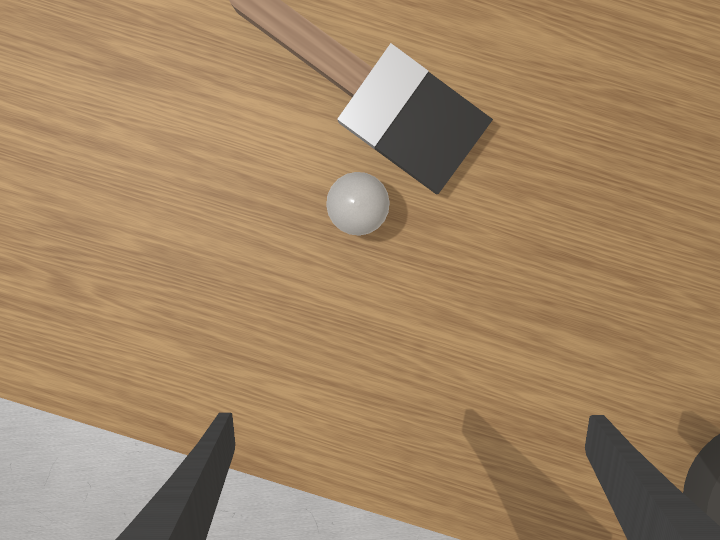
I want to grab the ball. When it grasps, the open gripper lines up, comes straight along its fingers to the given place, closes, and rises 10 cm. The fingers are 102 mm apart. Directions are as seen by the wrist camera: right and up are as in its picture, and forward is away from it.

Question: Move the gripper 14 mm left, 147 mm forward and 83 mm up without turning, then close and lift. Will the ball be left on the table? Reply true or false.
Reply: false
